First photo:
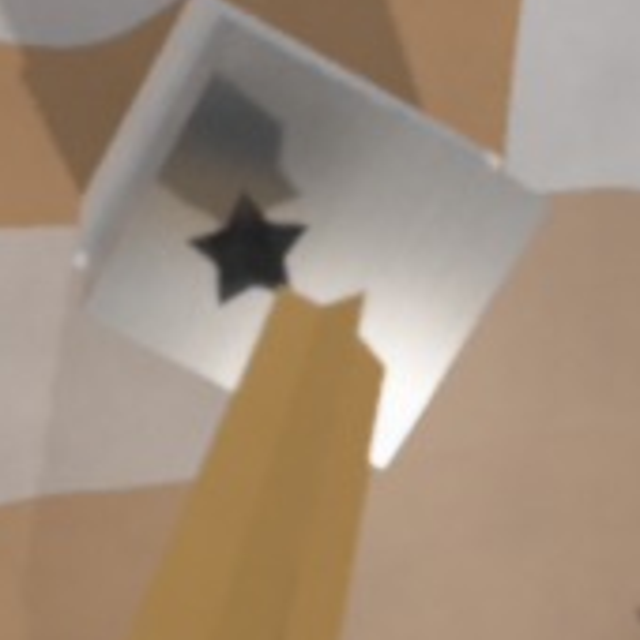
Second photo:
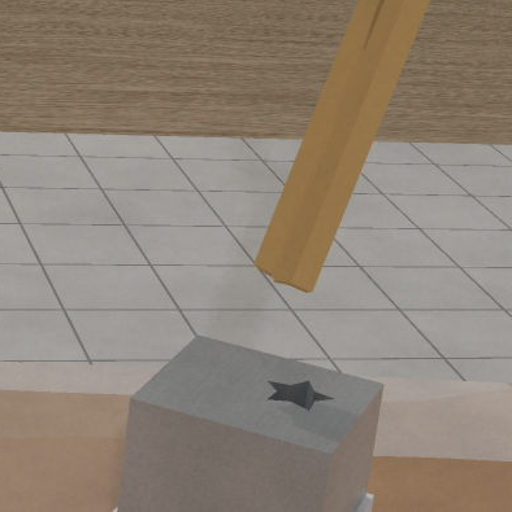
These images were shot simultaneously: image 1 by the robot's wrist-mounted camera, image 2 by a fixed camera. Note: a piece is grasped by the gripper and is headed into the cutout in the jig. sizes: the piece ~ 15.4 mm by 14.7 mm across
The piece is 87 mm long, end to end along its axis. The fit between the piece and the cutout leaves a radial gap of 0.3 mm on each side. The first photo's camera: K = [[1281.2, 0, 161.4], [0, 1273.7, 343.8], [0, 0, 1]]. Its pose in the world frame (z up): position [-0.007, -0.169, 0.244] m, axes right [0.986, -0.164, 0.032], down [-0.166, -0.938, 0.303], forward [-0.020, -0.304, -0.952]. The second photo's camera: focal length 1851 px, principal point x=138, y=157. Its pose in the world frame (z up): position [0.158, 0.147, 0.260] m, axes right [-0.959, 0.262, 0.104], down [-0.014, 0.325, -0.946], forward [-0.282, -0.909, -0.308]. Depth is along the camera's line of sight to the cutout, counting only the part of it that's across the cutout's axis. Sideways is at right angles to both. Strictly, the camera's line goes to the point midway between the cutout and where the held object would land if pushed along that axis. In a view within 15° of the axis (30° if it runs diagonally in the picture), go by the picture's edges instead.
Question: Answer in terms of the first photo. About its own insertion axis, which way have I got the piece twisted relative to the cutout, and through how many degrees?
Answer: Counterclockwise, through 28.7 degrees.
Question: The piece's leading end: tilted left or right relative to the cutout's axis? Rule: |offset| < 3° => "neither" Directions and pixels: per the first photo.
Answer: Right
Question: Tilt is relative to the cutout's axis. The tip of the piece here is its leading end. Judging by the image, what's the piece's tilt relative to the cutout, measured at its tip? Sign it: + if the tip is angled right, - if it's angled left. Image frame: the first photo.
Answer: 16.1°
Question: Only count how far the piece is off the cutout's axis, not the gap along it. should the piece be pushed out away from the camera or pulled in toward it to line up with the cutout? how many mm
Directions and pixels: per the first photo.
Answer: pulled in toward the camera, 6 mm
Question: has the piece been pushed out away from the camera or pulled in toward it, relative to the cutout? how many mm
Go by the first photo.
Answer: pushed out away from the camera, 6 mm
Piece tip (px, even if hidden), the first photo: x=321, y=338
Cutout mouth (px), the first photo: x=250, y=252
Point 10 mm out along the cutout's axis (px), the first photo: x=257, y=271
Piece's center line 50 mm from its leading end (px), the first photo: x=244, y=582
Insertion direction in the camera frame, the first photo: [-0.03, -0.30, 0.95]
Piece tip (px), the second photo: x=285, y=280
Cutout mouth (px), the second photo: x=297, y=394
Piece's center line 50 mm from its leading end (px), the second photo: x=367, y=76
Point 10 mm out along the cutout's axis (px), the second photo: x=303, y=354
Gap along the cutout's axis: 26 mm
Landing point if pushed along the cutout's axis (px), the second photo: x=270, y=385
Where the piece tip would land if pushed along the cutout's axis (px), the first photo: x=291, y=279
